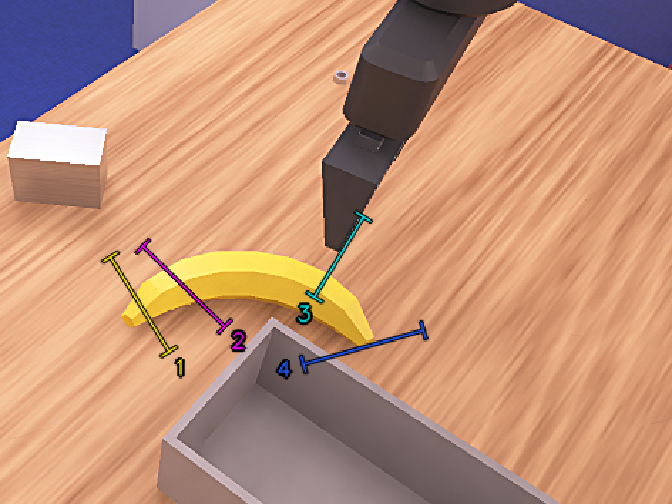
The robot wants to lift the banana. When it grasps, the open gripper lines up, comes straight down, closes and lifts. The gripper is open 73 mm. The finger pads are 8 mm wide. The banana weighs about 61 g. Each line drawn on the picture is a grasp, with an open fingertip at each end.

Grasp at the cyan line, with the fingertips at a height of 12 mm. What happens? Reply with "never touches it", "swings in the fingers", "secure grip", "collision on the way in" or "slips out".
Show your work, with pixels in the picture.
Open fingertips: (314, 297) and (363, 216)
Way in: a finger hits the banana at (310, 284).
Answer: collision on the way in
